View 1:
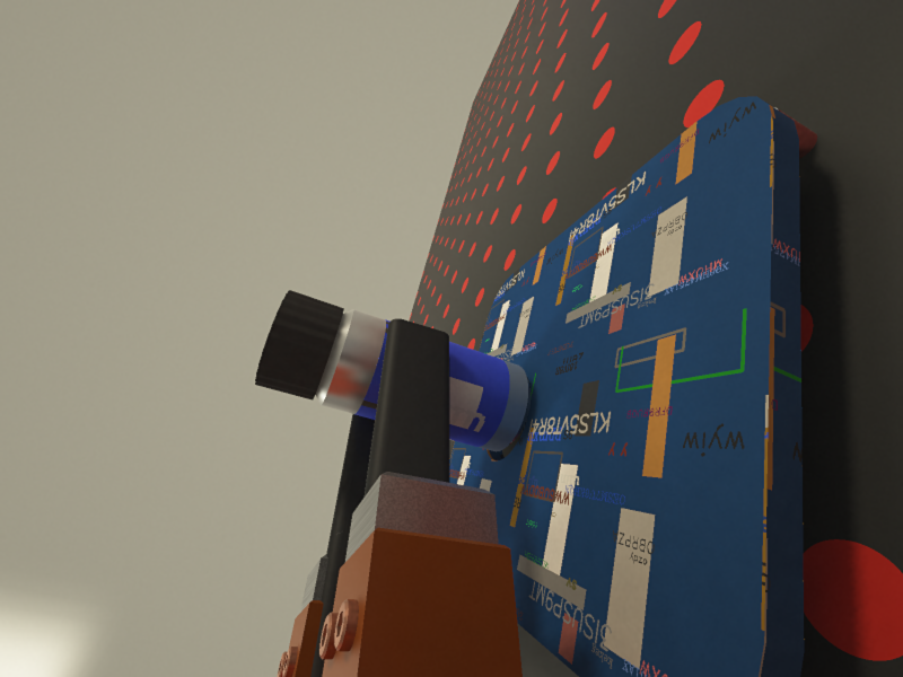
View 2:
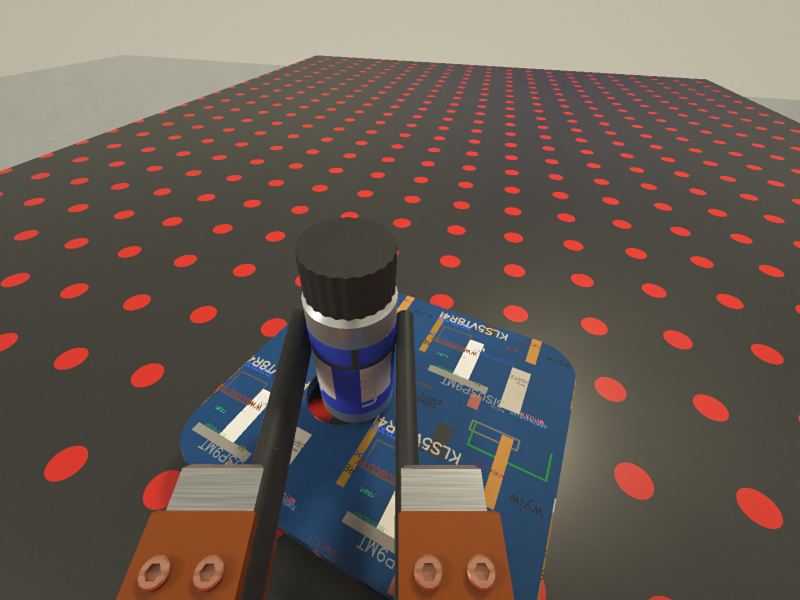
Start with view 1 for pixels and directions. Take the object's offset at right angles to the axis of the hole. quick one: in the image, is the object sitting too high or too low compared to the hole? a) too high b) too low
a
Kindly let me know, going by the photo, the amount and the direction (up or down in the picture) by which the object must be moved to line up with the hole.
Down, 1.8 mm
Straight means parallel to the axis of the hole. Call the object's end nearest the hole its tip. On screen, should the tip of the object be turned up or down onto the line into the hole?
down
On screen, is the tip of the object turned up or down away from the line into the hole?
up
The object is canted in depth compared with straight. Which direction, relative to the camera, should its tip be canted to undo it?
Toward the camera
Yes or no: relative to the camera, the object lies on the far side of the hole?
No
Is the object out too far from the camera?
No
